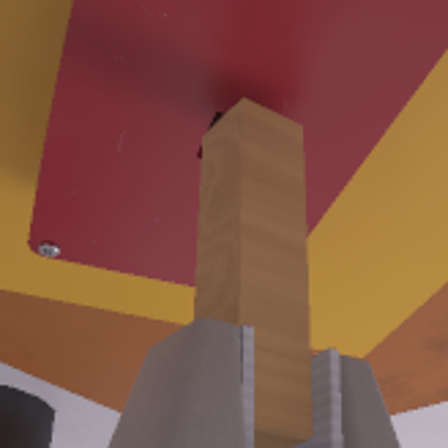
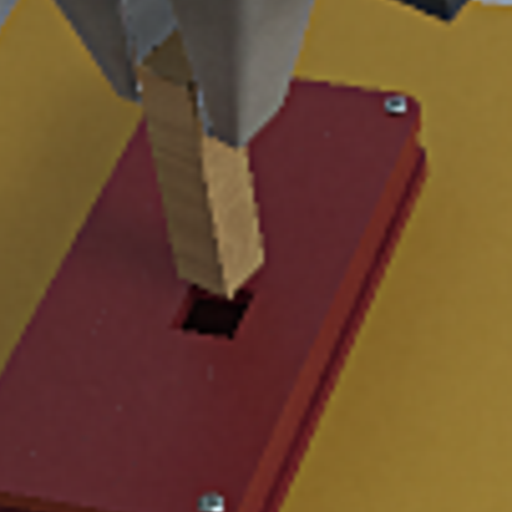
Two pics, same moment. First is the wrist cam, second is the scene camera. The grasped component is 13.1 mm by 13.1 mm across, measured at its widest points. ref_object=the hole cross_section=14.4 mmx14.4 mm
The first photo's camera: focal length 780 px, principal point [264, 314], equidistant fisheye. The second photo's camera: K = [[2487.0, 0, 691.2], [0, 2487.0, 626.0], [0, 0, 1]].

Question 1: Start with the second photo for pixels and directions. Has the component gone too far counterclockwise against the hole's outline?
No
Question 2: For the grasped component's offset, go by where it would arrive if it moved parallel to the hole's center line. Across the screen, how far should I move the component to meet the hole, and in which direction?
3.8 mm to the left
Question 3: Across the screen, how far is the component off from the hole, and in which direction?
3.8 mm to the right
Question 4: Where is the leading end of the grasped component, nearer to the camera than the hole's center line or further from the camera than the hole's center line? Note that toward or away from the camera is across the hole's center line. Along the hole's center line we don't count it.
Further
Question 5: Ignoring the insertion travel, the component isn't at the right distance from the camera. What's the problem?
It's too far from the camera.
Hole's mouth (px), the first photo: [241, 143]
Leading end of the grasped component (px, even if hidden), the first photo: [252, 128]
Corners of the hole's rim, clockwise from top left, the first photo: [216, 111], [288, 130], [263, 173], [195, 157]
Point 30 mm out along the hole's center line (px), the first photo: [232, 275]
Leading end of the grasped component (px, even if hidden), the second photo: [221, 270]
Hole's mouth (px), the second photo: [212, 310]
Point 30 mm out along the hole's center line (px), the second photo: [187, 206]
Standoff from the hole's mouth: 3.3 mm
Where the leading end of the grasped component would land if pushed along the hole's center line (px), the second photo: [224, 281]
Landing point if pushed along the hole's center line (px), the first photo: [253, 115]
